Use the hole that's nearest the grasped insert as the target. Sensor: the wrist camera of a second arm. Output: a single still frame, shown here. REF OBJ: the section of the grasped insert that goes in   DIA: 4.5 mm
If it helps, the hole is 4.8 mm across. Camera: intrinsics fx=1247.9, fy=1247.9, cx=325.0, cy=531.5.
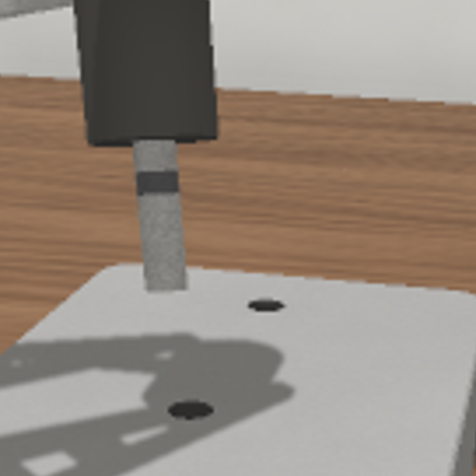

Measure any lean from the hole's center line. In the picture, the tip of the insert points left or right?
right
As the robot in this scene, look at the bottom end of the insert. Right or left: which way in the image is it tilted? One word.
right
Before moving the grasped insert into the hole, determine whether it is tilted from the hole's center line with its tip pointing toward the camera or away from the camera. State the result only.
Toward
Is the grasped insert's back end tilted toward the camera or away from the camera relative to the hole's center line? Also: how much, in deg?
Away, 15°
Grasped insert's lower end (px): (166, 290)
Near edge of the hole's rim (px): (190, 418)
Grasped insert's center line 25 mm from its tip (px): (145, 42)
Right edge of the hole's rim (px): (211, 409)
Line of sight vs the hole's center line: 67°
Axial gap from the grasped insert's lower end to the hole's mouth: 15 mm
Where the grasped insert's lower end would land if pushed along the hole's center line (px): (170, 417)
